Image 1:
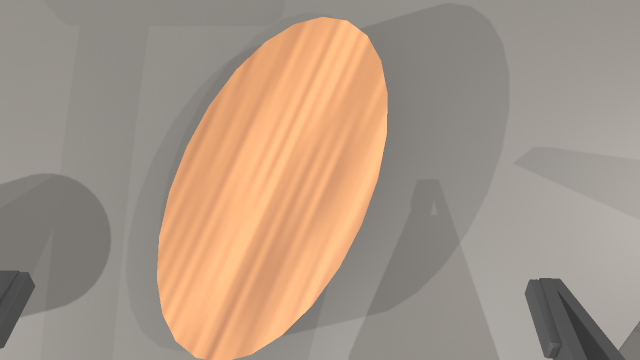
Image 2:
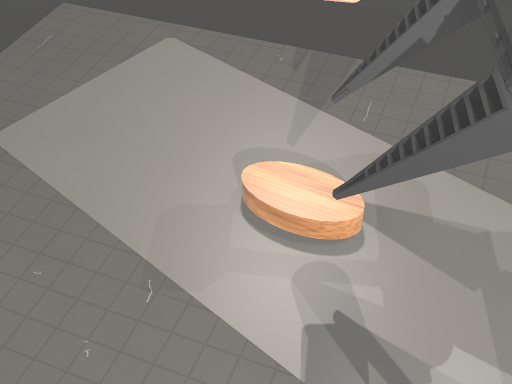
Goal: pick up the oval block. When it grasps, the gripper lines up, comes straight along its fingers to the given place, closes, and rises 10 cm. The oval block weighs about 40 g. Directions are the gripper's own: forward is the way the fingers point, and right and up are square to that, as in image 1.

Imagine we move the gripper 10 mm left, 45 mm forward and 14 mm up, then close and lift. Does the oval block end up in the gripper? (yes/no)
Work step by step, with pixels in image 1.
Open fingertips: [50, 85] and [445, 87]
Their height above the table: 36 mm
Way in: clear.
Between the pads: nothing. They close 23 mm to the side of it.
Answer: no

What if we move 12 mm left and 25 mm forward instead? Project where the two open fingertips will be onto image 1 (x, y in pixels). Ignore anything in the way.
[26, 187] and [440, 192]

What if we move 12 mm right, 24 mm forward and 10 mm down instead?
[144, 226] and [545, 231]

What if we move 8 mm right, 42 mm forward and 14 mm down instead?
[148, 188] and [503, 192]
